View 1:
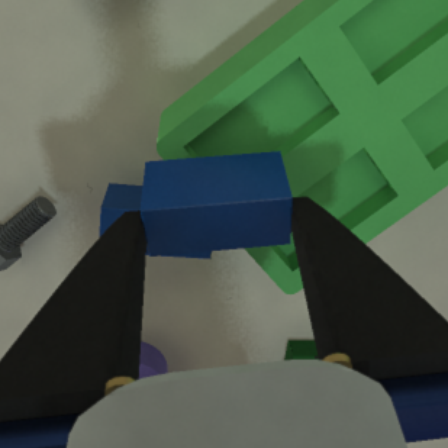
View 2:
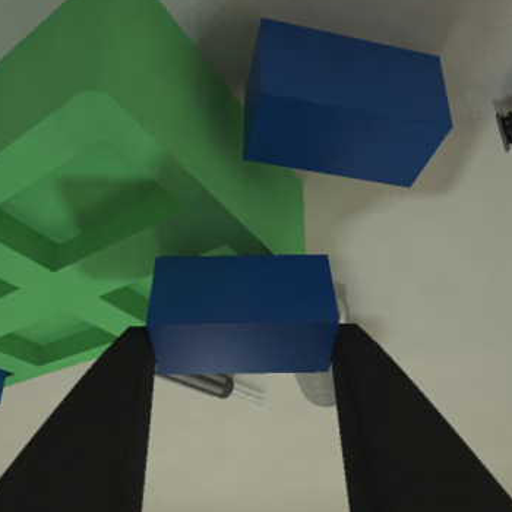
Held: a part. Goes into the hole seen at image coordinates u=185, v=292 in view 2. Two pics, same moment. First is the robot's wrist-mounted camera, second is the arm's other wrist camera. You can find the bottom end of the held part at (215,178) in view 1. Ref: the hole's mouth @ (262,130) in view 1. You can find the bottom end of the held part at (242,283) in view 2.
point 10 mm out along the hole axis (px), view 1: (267,140)
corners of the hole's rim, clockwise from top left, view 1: (182,147), (299,56), (340,113), (227,197)
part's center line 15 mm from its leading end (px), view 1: (217,211)
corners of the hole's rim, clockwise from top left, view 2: (97,297), (226,244), (276,287), (154,328)
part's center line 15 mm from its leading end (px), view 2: (243,326)
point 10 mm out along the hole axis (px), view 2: (182,324)
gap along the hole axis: 4.9 mm
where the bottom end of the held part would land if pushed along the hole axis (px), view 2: (242,266)
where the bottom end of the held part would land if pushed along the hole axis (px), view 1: (214,173)

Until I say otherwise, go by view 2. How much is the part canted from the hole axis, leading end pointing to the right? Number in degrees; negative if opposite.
-1

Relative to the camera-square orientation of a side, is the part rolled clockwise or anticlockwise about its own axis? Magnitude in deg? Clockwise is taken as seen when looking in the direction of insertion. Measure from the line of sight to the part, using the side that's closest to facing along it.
0 degrees

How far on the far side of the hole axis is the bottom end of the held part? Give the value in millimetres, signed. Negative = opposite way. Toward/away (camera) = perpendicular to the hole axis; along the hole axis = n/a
-14.5

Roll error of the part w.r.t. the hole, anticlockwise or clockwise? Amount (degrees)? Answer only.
34 degrees clockwise

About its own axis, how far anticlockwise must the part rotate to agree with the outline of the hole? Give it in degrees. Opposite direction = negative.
34

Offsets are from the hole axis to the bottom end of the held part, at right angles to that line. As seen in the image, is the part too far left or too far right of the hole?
Too far right

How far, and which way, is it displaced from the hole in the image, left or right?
15.0 mm right

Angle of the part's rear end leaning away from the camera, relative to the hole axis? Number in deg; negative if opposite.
-16

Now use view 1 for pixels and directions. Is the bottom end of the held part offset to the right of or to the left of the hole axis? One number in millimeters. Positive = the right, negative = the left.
-18.8

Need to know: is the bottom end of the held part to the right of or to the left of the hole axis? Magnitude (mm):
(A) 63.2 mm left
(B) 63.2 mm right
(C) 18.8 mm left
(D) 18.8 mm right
C
